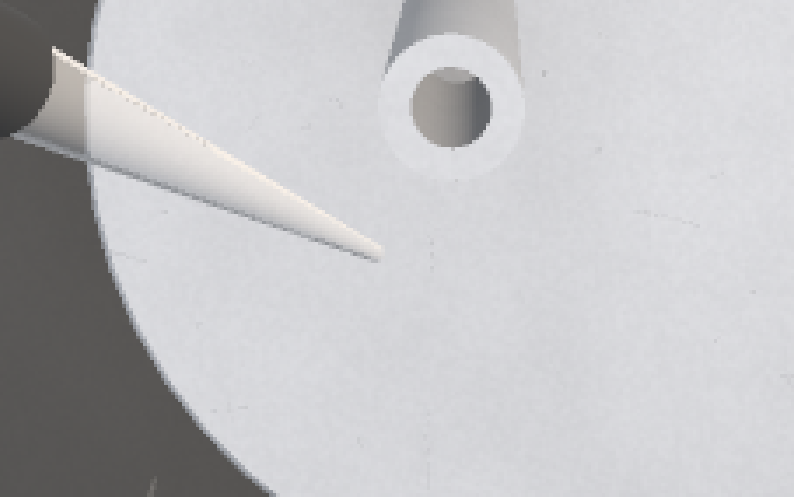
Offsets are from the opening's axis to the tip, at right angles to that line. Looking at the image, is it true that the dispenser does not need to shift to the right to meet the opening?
No
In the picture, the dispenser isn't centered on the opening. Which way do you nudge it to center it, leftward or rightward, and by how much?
Rightward, 4 mm
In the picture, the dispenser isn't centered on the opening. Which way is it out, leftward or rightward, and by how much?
Leftward, 4 mm
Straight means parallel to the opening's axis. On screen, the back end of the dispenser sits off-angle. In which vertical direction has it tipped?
Up
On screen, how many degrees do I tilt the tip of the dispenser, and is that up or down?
18.3°, up
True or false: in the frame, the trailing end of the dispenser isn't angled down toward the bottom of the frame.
True
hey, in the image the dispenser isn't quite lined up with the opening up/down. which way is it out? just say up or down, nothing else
down
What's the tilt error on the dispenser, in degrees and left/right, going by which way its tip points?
21.0° right
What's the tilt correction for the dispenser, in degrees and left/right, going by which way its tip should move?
21.0° left
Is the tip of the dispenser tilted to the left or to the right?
The tip is tilted to the right.
